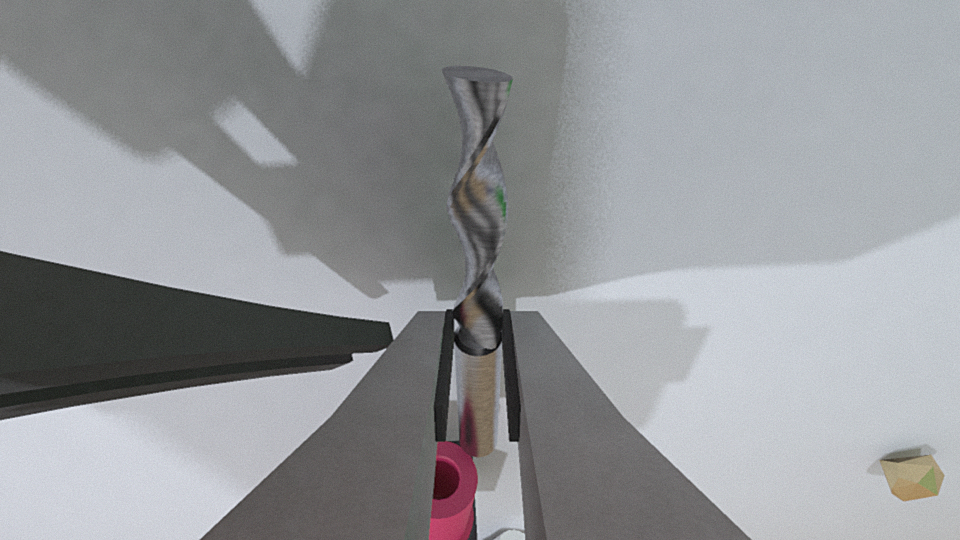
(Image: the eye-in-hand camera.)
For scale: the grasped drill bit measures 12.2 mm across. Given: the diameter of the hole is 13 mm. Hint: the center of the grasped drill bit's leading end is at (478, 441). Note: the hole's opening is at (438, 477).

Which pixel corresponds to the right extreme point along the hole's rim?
(459, 482)
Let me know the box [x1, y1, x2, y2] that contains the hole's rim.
[417, 457, 459, 499]
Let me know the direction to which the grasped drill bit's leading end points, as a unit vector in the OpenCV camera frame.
[0.00, 0.73, 0.69]
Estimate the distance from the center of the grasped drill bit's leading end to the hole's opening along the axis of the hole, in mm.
2.5
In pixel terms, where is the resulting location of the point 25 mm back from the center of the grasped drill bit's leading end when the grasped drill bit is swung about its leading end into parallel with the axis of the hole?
(488, 400)
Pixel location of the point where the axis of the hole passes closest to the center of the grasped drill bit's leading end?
(439, 474)
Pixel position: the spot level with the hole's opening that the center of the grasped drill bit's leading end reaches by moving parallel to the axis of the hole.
(477, 444)
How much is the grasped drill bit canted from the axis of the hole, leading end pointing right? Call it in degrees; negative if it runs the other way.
7
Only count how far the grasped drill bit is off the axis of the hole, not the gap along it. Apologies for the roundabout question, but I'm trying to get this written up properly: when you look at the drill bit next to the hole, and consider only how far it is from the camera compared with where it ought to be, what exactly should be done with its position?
Move it closer to the camera
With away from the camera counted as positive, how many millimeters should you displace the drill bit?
-13.1 mm
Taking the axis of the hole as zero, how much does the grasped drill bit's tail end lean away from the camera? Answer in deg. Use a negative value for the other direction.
1
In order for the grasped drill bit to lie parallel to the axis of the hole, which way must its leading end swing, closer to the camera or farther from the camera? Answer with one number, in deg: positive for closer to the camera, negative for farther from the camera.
-1
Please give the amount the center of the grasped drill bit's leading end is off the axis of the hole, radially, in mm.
16.4
